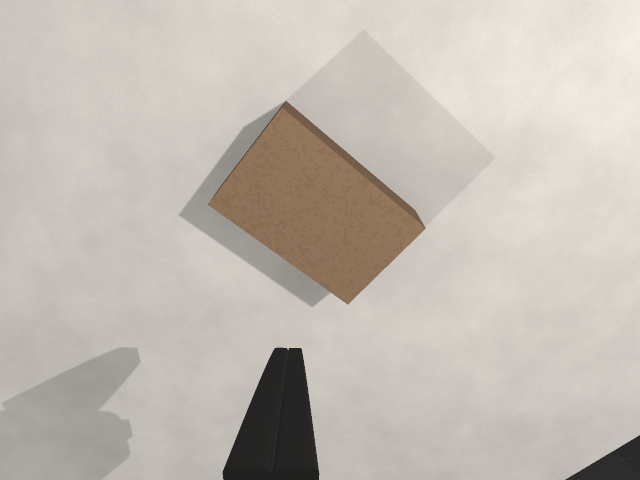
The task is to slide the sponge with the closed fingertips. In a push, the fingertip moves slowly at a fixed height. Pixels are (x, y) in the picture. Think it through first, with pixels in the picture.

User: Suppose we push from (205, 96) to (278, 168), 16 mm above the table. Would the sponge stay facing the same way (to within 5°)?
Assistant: Center of mass: (318, 207)
The line of the push goes through the center of mass.
That leaves almost no lever to turn it.
Answer: Yes.
